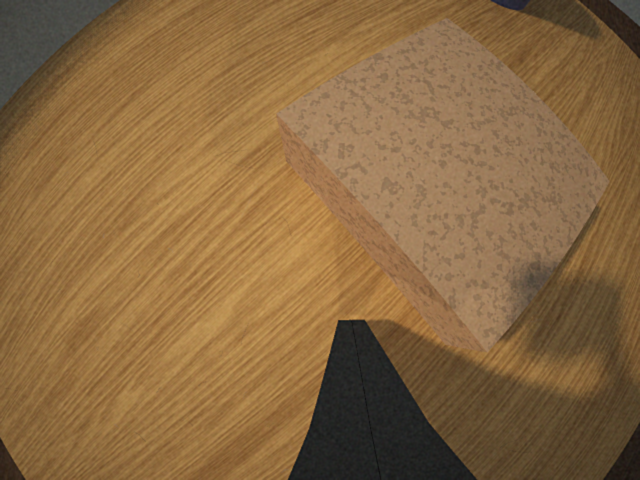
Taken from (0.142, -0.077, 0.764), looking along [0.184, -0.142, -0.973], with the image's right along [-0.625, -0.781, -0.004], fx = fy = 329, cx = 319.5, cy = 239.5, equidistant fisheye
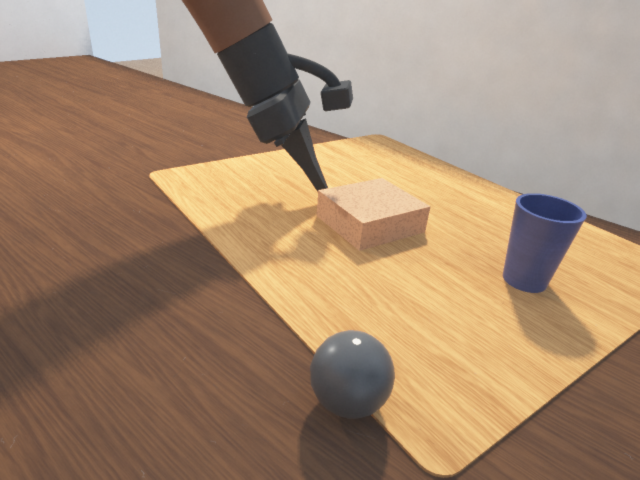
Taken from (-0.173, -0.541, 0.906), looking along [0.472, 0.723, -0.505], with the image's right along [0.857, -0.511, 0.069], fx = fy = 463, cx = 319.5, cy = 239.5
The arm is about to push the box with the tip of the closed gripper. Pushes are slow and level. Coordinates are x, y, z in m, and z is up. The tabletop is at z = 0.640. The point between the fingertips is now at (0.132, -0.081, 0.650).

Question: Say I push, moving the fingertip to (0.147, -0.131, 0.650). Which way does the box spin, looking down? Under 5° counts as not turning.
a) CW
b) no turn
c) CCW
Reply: b
